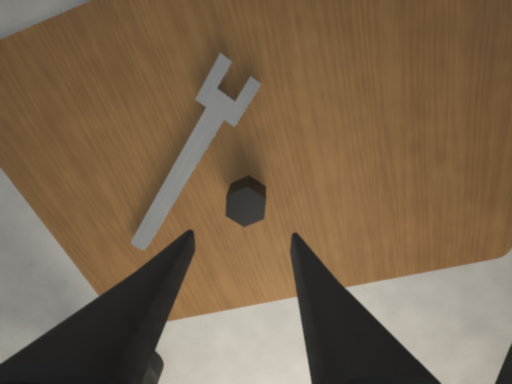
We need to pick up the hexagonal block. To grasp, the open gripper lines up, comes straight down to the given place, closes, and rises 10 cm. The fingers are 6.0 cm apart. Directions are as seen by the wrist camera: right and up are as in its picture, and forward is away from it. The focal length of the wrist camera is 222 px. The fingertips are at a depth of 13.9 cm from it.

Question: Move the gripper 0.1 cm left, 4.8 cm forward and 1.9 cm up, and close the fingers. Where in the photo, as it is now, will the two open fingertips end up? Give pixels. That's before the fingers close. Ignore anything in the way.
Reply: (209, 204) and (280, 206)

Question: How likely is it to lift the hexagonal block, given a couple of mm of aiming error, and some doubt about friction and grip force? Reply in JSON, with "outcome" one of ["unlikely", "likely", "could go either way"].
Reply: {"outcome": "likely"}

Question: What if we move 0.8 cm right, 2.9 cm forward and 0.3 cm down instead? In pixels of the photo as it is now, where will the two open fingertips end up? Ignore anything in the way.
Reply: (216, 235) and (295, 238)
